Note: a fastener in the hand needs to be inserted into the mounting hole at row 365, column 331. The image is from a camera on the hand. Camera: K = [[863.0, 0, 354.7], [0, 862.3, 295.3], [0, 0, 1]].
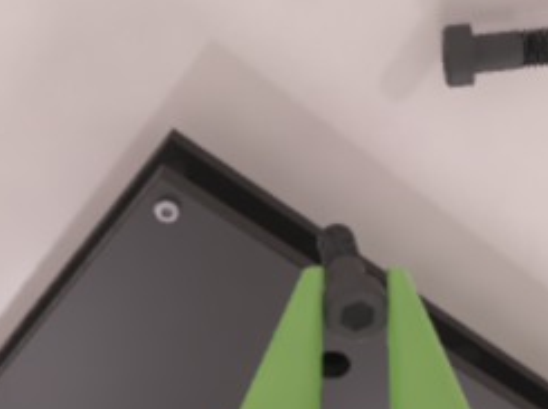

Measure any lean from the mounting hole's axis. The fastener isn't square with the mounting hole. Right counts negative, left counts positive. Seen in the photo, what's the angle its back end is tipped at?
-7°
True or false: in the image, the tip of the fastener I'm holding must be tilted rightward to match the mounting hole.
True
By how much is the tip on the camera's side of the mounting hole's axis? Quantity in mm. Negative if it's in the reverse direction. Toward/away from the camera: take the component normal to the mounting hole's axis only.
38.2
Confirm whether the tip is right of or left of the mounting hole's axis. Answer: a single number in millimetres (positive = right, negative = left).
1.8
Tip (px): (335,239)
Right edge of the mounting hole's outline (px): (351,364)
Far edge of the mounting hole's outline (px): (332,379)
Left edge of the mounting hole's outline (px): (312,365)
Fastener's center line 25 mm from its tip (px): (354,305)
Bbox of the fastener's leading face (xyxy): [317, 223, 353, 254]
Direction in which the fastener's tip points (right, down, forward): [-0.16, -0.55, 0.82]
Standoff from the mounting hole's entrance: 2.9 mm
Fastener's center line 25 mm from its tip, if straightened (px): (338,314)
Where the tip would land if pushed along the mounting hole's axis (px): (335,231)
